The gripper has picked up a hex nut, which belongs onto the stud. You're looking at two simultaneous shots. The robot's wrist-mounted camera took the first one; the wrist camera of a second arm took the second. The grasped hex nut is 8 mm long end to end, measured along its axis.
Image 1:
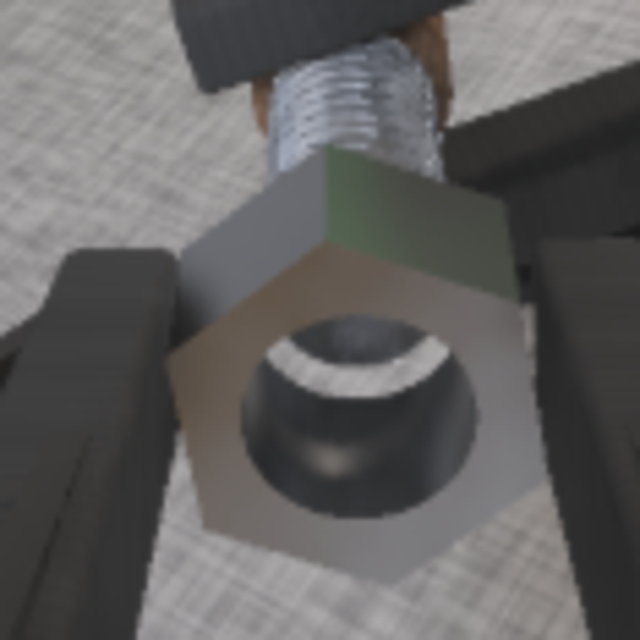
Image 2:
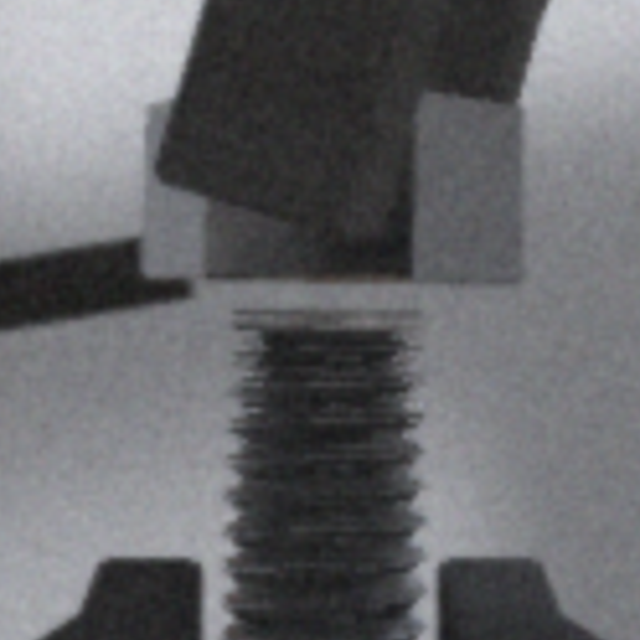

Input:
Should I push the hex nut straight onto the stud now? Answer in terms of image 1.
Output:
Yes. It's lined up and straight, so slide it straight on.
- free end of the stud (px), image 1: (356, 288)
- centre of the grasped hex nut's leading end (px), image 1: (356, 304)
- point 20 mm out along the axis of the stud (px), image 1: (362, 589)
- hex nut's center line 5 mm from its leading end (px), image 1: (358, 369)
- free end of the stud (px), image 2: (328, 309)
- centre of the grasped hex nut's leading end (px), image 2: (329, 282)
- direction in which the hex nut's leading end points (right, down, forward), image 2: [-0.02, 0.99, -0.15]
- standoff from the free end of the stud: 1.3 mm
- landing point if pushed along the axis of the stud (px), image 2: (328, 309)
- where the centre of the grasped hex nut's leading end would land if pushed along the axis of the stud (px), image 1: (356, 289)
